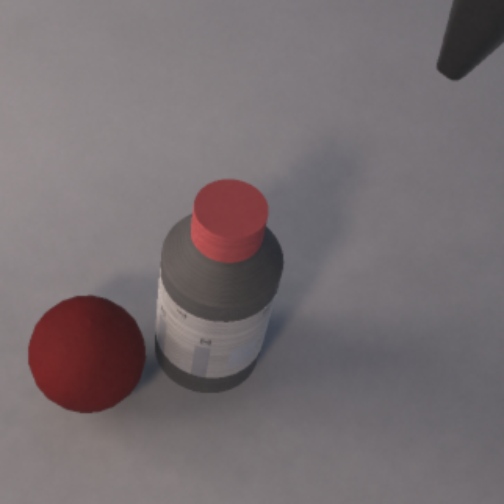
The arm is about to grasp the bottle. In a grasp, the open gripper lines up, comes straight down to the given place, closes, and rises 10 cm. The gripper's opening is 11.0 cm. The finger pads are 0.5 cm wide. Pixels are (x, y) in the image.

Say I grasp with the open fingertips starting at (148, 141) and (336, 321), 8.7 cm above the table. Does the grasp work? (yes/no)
yes
